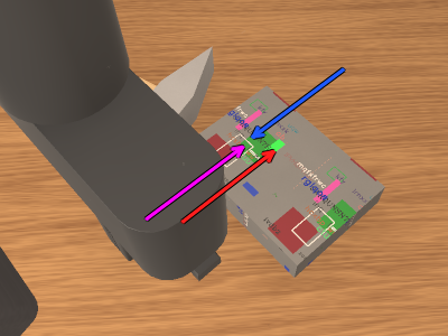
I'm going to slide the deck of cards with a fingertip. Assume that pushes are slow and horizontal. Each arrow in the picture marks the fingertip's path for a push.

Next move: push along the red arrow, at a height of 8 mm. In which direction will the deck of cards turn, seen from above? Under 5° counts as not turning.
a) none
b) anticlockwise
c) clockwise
c
